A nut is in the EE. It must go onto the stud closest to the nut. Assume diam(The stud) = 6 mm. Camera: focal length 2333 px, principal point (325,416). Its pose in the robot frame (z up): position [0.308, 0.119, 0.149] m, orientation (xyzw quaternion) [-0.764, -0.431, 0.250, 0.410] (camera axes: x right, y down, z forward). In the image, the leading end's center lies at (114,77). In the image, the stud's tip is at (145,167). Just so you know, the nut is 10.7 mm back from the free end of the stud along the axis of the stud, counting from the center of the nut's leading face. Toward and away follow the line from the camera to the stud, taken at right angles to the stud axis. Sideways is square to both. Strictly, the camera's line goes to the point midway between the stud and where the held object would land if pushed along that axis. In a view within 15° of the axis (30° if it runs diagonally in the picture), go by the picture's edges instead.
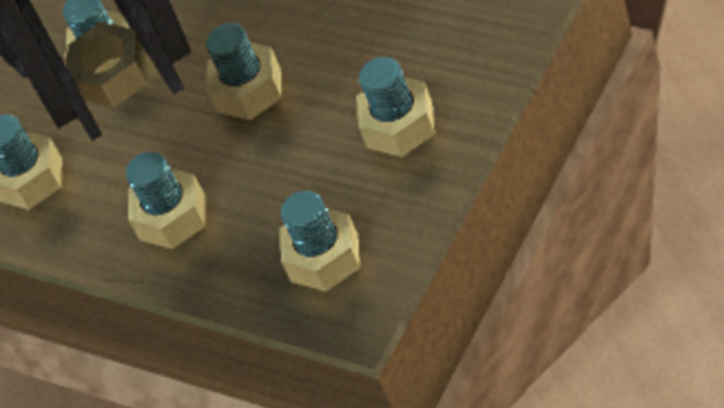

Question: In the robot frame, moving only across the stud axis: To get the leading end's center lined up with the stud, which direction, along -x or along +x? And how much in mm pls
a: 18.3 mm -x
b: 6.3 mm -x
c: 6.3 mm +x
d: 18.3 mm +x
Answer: c
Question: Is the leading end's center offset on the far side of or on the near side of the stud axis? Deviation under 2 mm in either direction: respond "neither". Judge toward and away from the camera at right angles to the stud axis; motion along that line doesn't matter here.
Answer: Far side
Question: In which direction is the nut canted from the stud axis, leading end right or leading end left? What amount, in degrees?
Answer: Right, 1 deg
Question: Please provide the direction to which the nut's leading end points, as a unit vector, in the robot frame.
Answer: [-0.25, 0.43, -0.87]
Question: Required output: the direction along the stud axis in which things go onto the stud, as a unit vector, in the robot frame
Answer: [-0.22, 0.41, -0.89]
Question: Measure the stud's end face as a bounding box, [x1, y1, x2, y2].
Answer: [125, 150, 165, 184]
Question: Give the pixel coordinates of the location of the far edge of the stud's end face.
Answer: (138,153)
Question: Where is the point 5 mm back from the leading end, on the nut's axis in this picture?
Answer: (101,53)
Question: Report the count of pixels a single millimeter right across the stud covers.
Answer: 7.4
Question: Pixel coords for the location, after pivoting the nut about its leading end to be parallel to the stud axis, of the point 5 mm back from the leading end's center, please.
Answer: (101,52)
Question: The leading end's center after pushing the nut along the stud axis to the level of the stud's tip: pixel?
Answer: (140,127)
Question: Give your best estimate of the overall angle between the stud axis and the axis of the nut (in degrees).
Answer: 2 deg
